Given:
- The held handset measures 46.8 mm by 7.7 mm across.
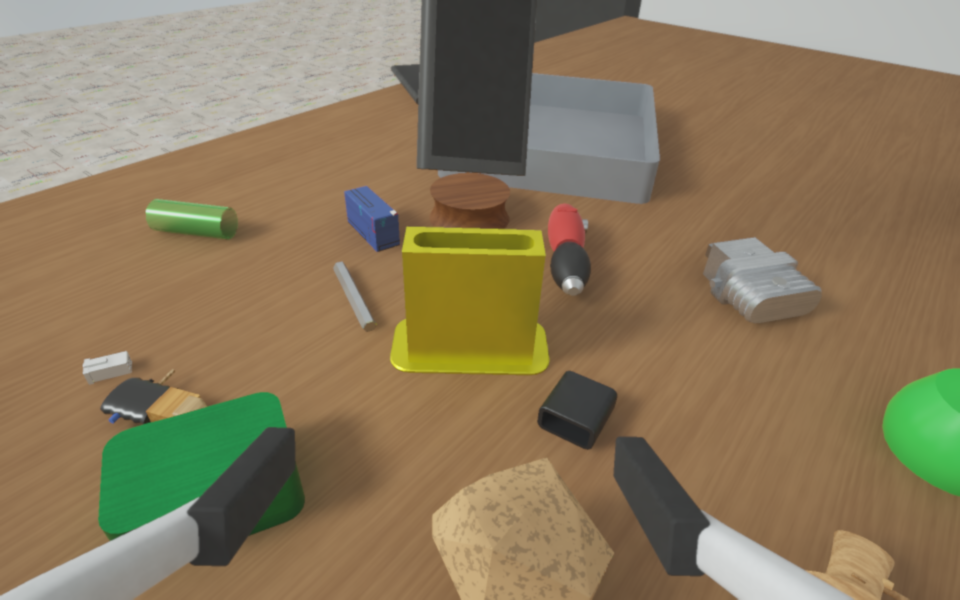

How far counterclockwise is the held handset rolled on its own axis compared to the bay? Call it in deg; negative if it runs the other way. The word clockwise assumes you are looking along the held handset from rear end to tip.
26
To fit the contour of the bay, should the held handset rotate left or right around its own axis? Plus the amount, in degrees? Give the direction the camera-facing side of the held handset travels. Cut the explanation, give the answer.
Left, 26 deg
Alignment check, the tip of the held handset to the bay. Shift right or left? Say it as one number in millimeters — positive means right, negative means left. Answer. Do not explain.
1
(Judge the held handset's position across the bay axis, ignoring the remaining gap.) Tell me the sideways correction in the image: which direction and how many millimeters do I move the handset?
Right, 1 mm
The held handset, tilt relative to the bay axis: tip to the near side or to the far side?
Near side
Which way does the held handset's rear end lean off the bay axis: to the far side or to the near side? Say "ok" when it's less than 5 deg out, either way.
Far side
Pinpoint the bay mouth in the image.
(474, 240)
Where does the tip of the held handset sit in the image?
(473, 172)
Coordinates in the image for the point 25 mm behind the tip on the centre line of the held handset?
(476, 106)
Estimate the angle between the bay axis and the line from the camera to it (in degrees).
59 deg
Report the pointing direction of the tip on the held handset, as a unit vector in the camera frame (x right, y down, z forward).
[-0.05, 0.98, 0.19]
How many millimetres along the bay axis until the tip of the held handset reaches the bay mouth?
32 mm
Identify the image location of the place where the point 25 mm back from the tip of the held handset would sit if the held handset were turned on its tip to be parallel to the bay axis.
(474, 109)
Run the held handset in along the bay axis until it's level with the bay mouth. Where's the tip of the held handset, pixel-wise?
(471, 241)
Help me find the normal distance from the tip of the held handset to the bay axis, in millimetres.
1 mm
